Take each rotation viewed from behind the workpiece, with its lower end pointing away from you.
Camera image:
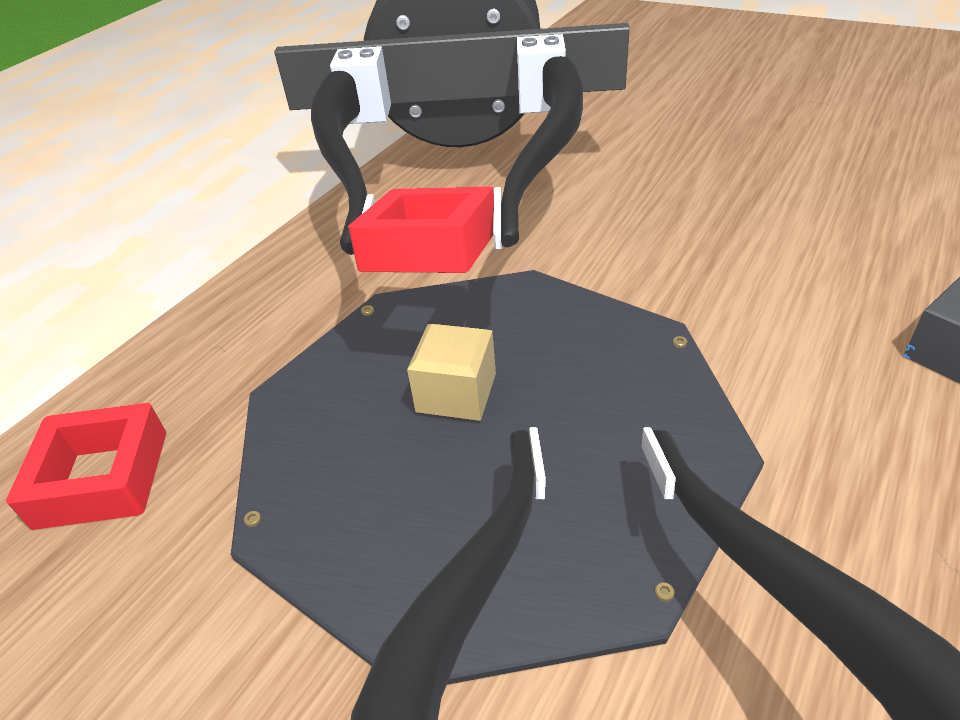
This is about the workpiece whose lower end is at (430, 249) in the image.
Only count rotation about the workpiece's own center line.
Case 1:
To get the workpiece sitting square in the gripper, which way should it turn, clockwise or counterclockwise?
counterclockwise
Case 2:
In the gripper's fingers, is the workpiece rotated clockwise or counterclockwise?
clockwise
